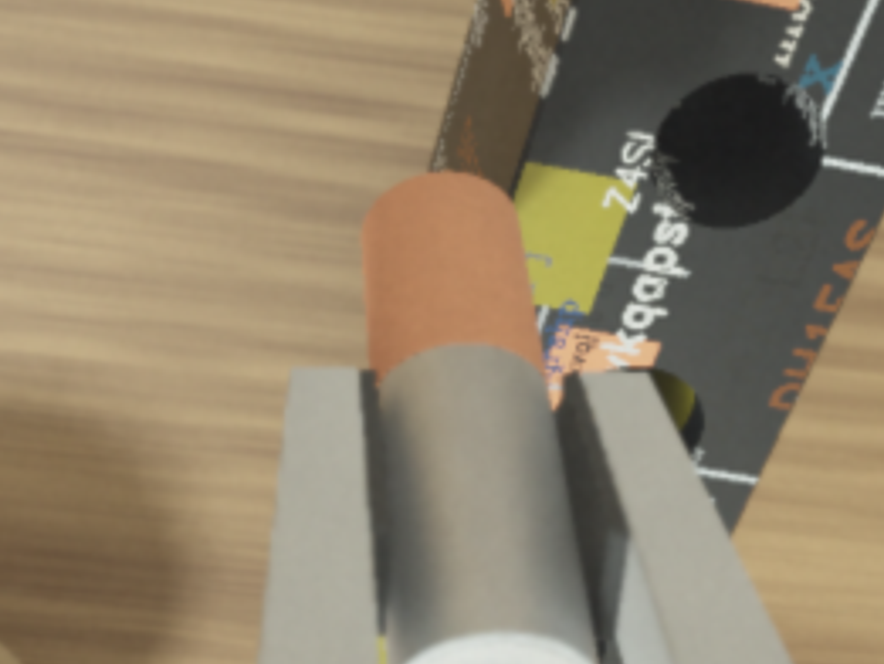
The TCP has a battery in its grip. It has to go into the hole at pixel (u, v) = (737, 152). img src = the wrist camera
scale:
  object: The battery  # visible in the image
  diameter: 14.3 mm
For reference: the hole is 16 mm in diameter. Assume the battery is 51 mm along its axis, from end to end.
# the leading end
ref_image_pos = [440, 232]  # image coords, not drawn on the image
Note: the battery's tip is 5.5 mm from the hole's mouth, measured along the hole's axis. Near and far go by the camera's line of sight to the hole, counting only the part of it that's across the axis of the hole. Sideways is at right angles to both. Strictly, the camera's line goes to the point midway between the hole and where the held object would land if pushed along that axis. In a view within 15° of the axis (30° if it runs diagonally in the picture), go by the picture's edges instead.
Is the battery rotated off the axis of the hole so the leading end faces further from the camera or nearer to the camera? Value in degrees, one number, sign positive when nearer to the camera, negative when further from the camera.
+8
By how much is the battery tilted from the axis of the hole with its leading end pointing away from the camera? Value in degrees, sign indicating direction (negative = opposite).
-8
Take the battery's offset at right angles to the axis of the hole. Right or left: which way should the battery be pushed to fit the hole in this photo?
It should be pushed to the right.
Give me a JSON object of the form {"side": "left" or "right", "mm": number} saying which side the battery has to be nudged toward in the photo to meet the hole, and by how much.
{"side": "right", "mm": 27.3}
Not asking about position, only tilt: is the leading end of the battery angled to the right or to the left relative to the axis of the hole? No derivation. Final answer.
Right
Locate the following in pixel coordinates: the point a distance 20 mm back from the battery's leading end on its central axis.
[458, 388]
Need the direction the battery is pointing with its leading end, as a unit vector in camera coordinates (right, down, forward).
[0.00, -0.67, 0.74]
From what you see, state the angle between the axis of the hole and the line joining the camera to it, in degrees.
31
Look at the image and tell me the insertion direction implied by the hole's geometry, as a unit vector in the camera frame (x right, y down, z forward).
[0.00, -0.55, 0.83]
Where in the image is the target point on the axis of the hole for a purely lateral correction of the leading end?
[752, 181]
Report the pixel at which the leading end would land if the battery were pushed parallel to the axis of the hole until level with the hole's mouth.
[435, 203]
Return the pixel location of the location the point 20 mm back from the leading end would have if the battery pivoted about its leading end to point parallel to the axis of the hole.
[459, 360]
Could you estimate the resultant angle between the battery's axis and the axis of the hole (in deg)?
8
